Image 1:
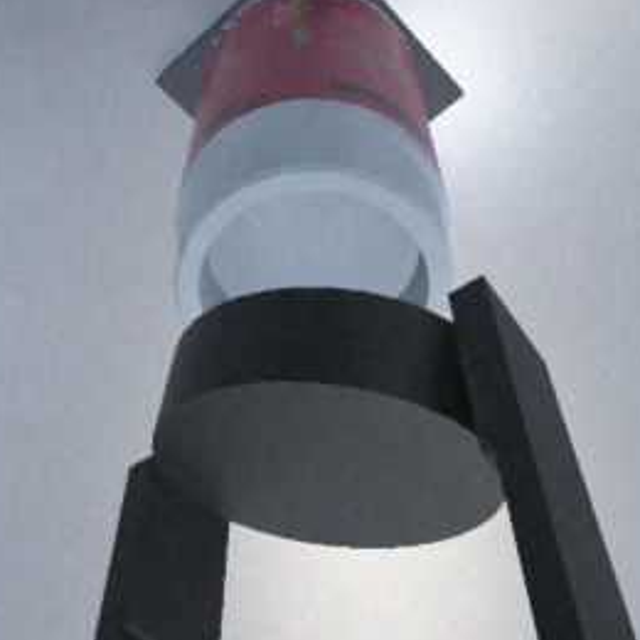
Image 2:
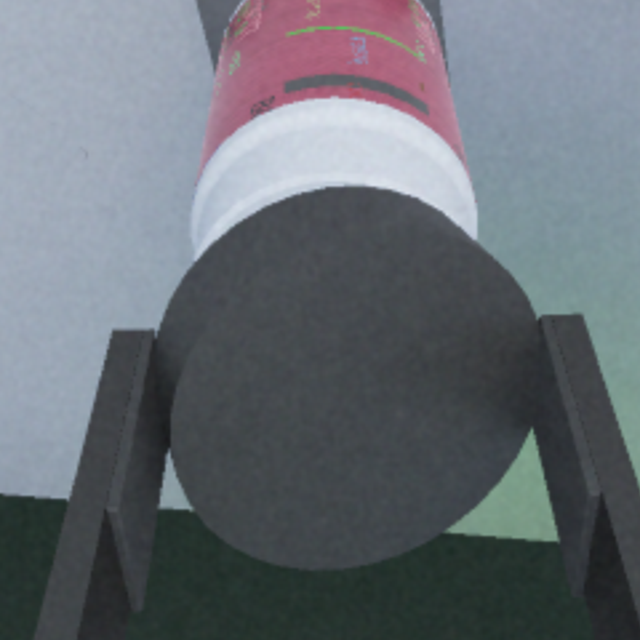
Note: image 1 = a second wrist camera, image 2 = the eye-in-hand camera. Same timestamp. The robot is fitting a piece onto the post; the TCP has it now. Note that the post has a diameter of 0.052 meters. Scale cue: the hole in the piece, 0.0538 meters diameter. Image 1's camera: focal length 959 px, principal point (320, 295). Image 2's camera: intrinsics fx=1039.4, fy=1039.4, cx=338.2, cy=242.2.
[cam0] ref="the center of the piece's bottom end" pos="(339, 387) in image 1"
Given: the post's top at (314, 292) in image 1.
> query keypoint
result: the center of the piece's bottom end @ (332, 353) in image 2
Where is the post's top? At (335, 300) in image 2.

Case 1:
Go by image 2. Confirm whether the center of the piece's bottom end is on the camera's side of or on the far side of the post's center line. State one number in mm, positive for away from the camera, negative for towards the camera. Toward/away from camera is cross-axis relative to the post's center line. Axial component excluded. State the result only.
-6.3

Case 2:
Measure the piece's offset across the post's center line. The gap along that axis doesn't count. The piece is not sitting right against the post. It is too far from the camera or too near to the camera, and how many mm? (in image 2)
Too near to the camera, by 6.3 mm.

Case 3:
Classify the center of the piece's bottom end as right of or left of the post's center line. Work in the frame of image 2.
Left

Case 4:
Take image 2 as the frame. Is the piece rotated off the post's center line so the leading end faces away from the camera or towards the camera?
Away

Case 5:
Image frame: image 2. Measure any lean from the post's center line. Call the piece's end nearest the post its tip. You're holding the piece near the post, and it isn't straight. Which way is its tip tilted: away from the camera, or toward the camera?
away
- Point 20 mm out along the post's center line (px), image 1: (315, 360)
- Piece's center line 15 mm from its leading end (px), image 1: (328, 467)
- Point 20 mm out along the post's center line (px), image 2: (337, 377)
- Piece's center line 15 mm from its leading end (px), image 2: (363, 403)
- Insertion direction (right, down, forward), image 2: [-0.02, -0.58, 0.82]
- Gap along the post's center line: 21.4 mm
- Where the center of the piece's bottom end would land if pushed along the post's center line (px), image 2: (331, 272)
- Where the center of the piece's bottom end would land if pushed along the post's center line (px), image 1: (335, 313)

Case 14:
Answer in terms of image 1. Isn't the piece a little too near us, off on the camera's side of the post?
No

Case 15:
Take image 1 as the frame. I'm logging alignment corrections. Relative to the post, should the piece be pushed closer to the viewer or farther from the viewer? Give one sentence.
It should be pushed closer to the viewer.

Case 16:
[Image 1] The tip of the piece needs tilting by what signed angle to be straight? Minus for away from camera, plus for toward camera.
-18.2°

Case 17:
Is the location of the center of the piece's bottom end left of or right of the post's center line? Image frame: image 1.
Right
